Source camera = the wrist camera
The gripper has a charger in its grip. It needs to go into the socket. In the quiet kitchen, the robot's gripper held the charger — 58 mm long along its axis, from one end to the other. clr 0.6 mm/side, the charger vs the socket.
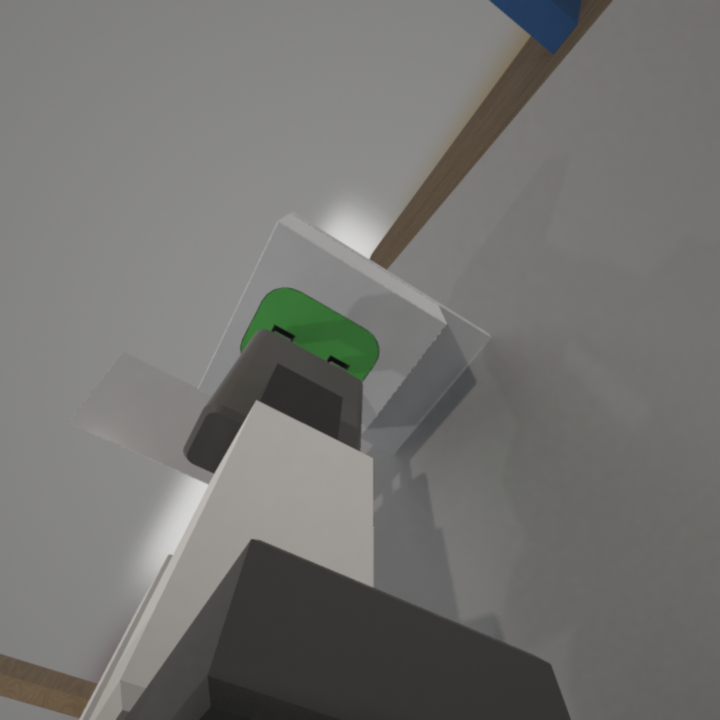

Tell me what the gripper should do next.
It's lined up and straight, so guide it straight in.
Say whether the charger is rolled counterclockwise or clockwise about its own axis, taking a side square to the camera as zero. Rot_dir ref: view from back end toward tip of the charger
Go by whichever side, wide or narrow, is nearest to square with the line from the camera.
Clockwise
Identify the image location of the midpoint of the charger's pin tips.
[309, 354]
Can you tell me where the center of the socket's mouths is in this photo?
[309, 352]
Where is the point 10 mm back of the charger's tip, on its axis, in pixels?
[304, 367]
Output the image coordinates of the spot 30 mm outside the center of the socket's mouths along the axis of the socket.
[294, 396]
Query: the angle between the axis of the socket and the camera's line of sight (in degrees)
27°
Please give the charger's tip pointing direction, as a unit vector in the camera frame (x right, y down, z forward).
[0.04, -0.46, 0.89]
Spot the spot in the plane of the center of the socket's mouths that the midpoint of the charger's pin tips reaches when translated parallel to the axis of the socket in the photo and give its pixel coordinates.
[309, 352]
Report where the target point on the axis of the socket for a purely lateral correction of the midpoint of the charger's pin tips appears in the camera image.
[308, 354]
